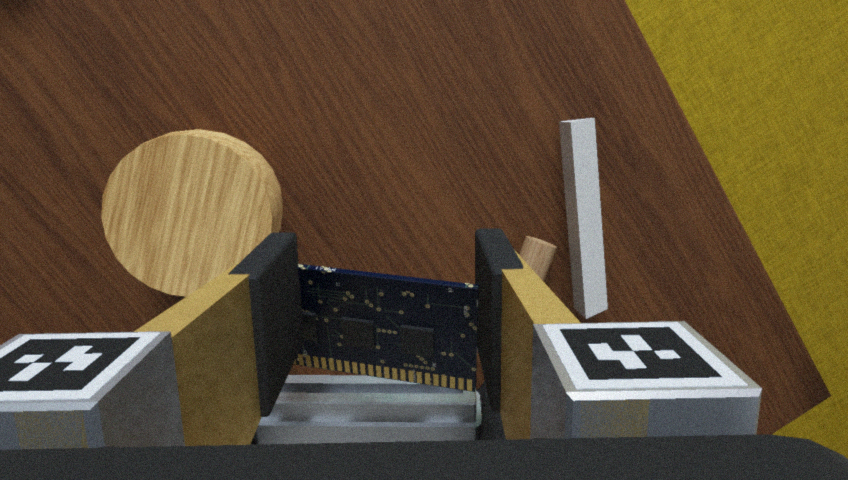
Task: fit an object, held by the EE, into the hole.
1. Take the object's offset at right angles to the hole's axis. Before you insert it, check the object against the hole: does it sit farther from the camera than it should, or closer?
Closer

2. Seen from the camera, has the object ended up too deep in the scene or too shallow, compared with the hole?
Too shallow

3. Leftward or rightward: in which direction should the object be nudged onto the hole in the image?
Leftward

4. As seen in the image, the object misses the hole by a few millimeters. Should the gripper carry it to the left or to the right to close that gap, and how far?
To the left, 2.7 mm

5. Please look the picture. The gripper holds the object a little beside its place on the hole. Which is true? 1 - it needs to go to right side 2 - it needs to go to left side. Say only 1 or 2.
2

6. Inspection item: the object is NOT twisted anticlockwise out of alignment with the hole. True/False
True

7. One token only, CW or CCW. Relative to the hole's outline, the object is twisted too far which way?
CW

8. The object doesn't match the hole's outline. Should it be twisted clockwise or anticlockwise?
anticlockwise

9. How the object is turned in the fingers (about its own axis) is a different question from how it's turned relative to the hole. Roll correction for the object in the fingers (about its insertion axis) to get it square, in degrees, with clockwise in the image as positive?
-14°
